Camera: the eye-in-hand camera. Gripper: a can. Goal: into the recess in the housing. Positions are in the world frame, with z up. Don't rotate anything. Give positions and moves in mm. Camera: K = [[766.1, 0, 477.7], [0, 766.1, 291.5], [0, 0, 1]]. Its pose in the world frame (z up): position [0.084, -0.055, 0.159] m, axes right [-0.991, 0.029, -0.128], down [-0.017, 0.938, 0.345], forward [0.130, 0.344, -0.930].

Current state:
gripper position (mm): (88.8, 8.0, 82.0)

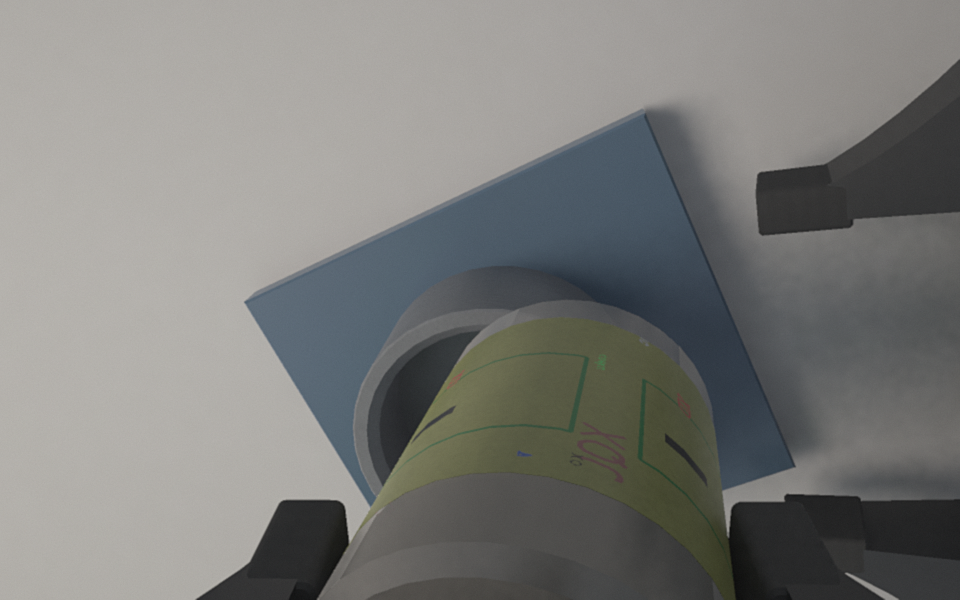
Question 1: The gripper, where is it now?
(88.8, 8.0, 82.0)

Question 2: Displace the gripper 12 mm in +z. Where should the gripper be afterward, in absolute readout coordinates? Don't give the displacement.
(88.8, 8.0, 94.0)
